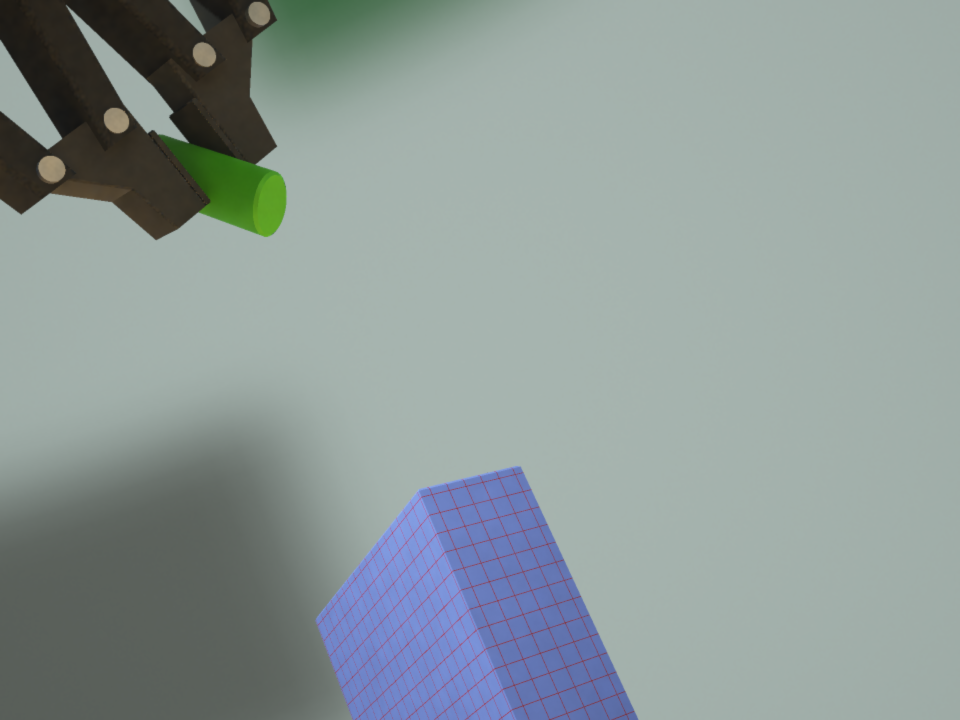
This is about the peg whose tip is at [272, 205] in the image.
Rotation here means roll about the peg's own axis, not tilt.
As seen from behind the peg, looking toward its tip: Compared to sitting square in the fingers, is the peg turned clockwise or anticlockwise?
Anticlockwise
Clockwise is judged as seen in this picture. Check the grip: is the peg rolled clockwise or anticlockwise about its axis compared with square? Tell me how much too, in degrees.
31° clockwise
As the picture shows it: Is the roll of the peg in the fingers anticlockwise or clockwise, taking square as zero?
Clockwise
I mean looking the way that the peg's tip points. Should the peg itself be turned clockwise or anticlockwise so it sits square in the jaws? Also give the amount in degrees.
31° clockwise
